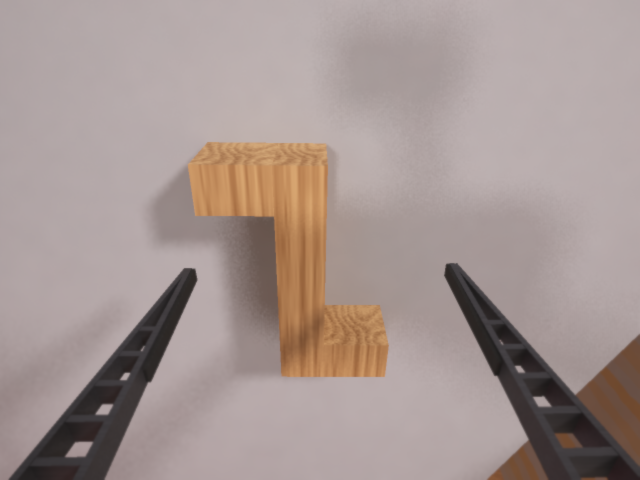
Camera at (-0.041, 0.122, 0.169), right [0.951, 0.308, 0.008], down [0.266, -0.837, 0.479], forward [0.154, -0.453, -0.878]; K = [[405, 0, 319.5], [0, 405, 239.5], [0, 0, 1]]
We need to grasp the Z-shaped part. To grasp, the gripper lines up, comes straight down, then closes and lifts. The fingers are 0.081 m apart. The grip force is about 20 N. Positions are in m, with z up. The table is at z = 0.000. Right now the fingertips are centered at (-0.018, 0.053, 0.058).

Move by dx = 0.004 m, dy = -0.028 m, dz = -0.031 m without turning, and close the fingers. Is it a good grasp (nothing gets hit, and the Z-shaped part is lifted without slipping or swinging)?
Yes.

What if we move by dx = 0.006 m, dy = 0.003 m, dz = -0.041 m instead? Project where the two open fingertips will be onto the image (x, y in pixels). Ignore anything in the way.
(236, 216) and (432, 213)

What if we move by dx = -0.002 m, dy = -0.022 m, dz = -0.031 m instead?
(202, 272) and (396, 269)
